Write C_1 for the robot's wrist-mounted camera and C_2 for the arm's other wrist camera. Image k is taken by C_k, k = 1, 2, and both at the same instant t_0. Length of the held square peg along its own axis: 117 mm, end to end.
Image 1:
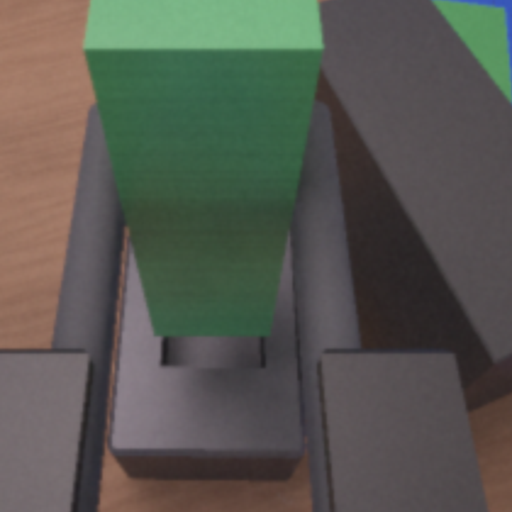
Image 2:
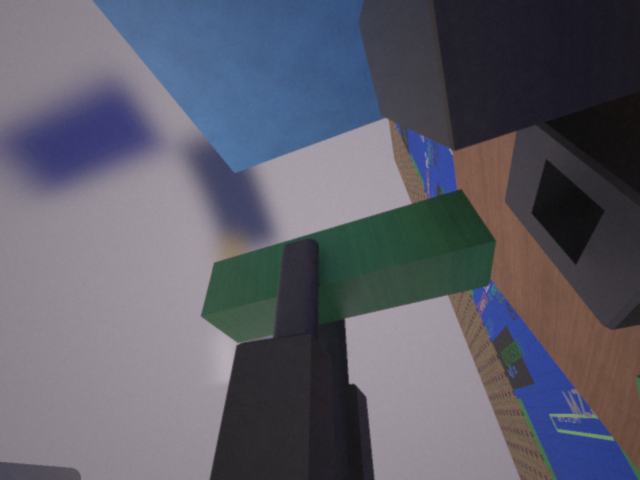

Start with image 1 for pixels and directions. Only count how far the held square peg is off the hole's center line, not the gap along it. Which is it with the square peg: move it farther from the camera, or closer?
Move it farther from the camera, 1.2 mm.

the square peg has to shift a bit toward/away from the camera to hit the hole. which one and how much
away, 1.2 mm
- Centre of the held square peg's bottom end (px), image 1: (212, 279)
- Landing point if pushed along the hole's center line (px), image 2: (563, 214)
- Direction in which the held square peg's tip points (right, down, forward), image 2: [0.94, -0.27, -0.20]
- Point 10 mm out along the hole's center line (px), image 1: (213, 302)
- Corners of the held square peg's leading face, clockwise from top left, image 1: (160, 227), (264, 227), (269, 336), (154, 336)
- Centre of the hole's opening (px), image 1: (213, 313)
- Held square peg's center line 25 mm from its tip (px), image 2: (413, 253)

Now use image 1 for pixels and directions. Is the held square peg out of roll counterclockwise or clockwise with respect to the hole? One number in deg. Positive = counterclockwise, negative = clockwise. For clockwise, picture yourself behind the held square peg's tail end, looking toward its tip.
1
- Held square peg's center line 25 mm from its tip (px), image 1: (211, 241)
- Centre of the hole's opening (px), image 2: (561, 212)
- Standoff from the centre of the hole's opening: 32.2 mm

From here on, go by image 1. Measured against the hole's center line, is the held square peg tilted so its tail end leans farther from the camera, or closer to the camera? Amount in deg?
0°
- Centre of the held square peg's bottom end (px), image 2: (475, 237)
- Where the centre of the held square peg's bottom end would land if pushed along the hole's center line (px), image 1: (213, 318)
